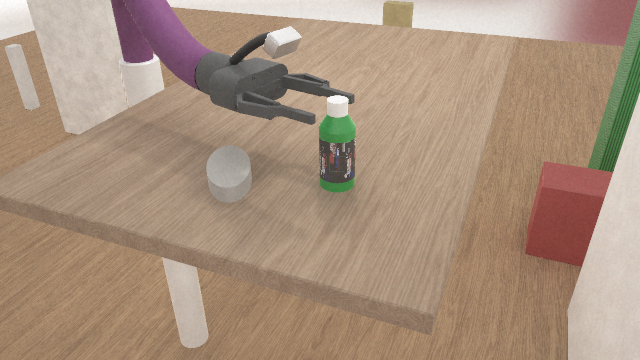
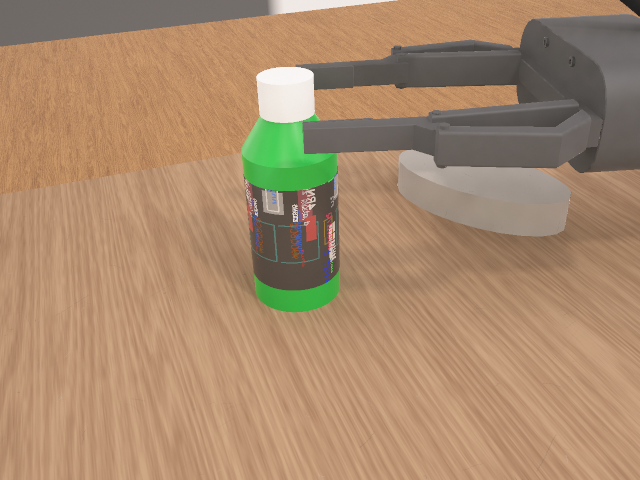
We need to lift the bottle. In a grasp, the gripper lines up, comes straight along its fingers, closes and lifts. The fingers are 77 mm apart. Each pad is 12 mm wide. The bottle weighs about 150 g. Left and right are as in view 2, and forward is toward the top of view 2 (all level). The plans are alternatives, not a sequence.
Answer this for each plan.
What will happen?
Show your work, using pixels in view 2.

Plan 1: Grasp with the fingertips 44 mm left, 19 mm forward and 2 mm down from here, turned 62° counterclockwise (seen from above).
Open fingertips: (157, 90) and (282, 106)
Their height above the table: 110 mm
Way in: a finger hits the bottle at (301, 109).
Answer: A finger hits the bottle on the way in.

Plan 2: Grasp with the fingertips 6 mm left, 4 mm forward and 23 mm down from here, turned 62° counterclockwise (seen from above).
Open fingertips: (226, 133) and (358, 153)
Their height above the table: 89 mm
Way in: clear.
The fingers overlap it by 21 mm from their tips.
Width at the pads: 49 mm
Once gripped, the pads press on it about 10° from head-on.
Weight: about 150 g
Center of mass: (292, 205)
The pads can hold that.
Answer: It's held firmly, and lifts cleanly.

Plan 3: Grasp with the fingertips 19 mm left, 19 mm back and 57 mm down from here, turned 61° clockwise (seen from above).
Open fingertips: (199, 245) and (328, 201)
Their height above the table: 55 mm
Way in: a finger hits the bottle at (337, 216).
Answer: A finger hits the bottle on the way in.

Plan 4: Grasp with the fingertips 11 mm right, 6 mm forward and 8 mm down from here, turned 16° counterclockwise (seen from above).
Open fingertips: (298, 91) and (348, 141)
Their height above the table: 104 mm
Way in: clear.
The fingers overlap it by 1 mm from their tips.
They meet a corner or a slope.
That's too steep for friction to hold.
Answer: It slips out as the fingers close.

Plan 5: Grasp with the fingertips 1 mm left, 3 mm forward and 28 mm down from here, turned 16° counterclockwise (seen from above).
Open fingertips: (278, 127) and (324, 183)
Their height above the table: 84 mm
Way in: clear.
The fingers overlap it by 19 mm from their tips.
Width at the pads: 47 mm
Once gripped, the pads press on it about 15° from head-on.
Weight: about 150 g
Center of mass: (292, 205)
The pads can hold that.
Answer: It's held firmly, and lifts cleanly.

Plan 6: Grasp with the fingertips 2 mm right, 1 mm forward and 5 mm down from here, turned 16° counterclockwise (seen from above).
Open fingertips: (282, 90) and (330, 141)
Their height above the table: 107 mm
Way in: clear.
The fingers overlap it by 9 mm from their tips.
They meet a corner or a slope.
That's too steep for friction to hold.
Answer: It slips out of the fingers as they lift.
